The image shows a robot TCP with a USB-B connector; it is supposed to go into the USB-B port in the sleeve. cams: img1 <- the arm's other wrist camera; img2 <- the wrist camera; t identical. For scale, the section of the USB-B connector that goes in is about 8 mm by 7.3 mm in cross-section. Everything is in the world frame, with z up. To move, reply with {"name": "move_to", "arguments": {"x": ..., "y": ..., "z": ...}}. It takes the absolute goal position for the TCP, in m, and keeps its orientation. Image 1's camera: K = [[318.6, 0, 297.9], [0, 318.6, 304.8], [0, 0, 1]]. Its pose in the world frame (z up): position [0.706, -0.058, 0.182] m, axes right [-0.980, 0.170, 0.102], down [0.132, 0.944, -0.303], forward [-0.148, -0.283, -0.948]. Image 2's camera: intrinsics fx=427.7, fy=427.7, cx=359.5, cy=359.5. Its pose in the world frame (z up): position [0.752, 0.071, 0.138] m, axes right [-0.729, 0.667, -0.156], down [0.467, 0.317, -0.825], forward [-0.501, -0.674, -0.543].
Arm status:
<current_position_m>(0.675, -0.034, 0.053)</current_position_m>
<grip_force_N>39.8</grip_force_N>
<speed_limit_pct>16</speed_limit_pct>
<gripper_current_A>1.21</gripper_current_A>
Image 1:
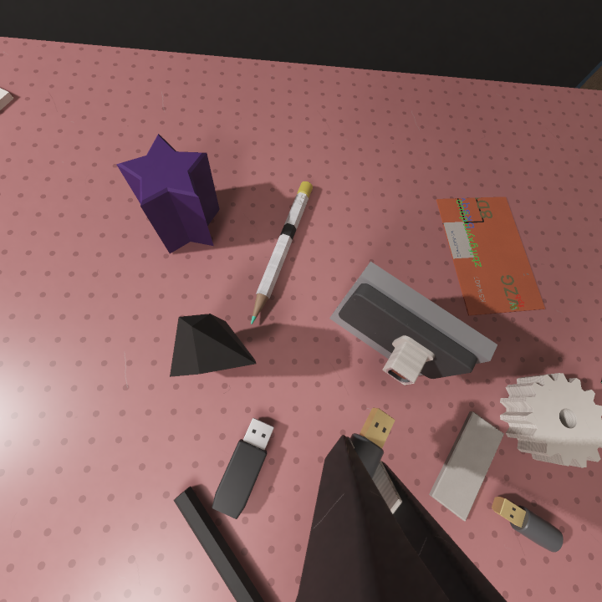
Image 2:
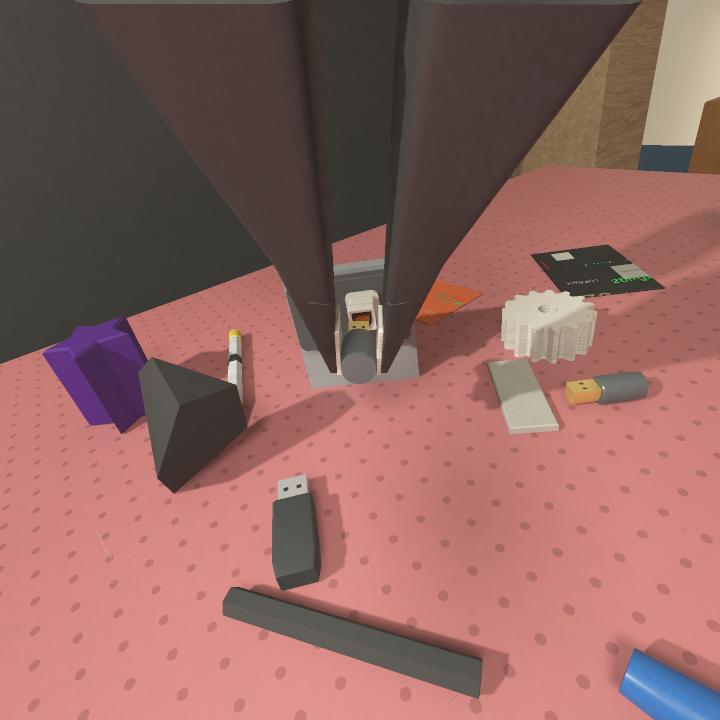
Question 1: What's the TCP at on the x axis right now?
0.675 m
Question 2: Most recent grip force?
39.8 N
